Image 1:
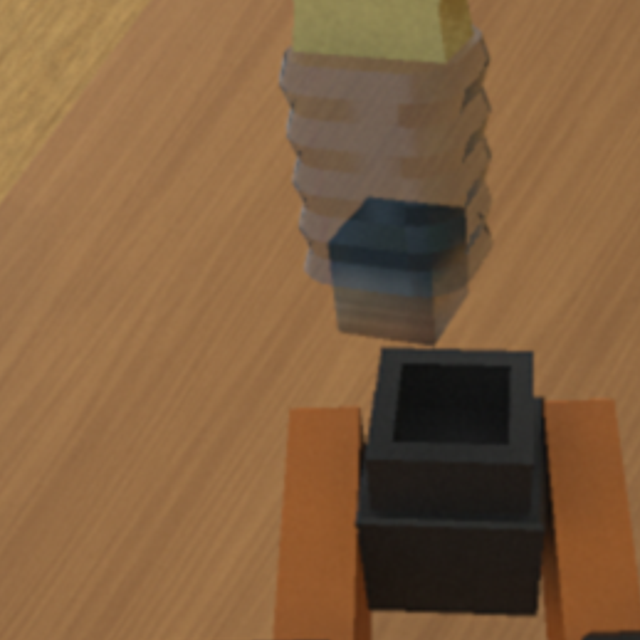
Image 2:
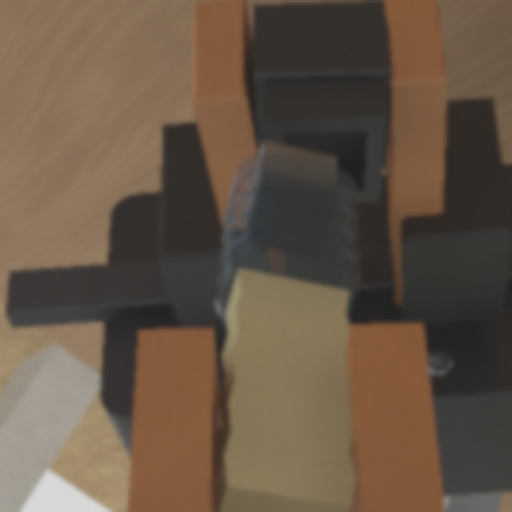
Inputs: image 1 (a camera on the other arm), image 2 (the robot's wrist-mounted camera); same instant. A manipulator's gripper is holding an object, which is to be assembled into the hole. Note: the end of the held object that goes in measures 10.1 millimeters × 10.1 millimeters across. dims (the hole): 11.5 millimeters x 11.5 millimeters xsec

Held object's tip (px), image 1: (405, 315)
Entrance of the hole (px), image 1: (453, 402)
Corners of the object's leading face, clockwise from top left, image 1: (378, 286), (465, 298), (434, 346), (341, 333)
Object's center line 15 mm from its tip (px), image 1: (393, 169)
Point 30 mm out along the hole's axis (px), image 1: (449, 134)
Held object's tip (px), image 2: (290, 177)
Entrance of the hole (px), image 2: (325, 162)
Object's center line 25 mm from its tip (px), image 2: (287, 297)
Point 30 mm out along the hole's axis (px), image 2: (334, 327)
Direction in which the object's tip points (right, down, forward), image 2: [0.01, -0.72, 0.70]
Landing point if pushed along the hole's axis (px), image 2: (289, 139)
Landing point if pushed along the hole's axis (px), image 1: (408, 370)
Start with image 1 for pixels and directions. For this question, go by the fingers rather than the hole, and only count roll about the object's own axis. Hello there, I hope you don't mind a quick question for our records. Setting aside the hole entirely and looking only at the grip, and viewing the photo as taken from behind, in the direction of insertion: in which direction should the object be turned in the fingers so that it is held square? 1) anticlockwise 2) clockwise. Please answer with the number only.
1
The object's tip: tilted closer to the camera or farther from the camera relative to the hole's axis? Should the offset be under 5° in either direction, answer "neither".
Closer
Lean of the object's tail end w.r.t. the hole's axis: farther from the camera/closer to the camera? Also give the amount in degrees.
10° farther
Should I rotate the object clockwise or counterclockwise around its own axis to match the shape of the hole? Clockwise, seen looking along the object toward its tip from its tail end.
Counterclockwise
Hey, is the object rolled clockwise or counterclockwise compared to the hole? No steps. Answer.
Clockwise
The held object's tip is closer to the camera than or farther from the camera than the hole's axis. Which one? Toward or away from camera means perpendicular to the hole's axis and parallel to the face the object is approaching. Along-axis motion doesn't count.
Farther
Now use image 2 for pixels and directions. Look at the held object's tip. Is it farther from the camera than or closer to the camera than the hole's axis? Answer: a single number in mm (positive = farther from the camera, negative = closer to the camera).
-4.7
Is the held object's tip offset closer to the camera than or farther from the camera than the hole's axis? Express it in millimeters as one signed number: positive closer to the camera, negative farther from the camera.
4.7
